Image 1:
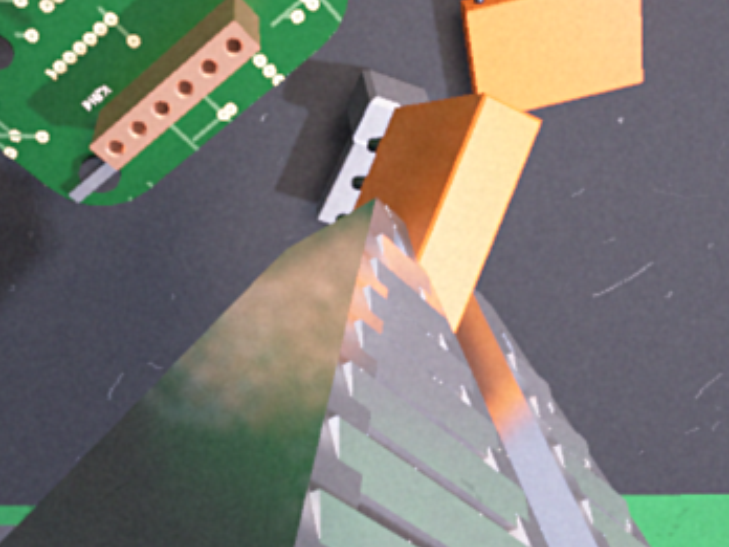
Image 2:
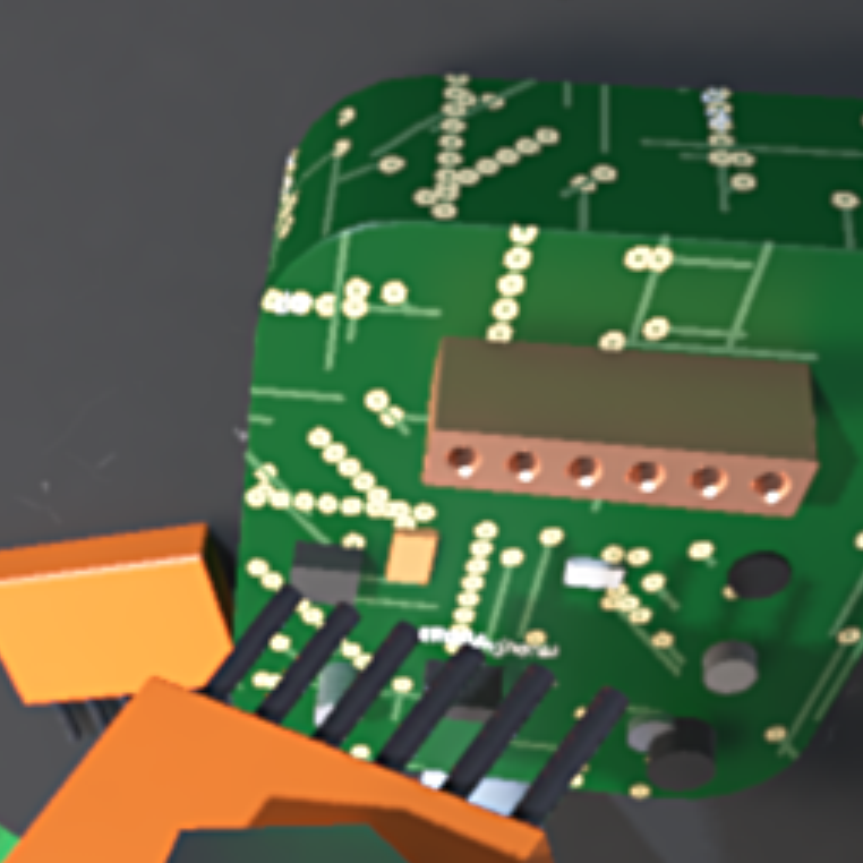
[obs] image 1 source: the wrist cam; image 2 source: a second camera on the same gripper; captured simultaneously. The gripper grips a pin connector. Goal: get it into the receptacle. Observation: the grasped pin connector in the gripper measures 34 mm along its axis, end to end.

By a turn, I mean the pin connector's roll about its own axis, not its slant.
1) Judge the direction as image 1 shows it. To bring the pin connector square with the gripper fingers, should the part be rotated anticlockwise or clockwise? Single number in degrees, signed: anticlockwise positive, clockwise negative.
-15
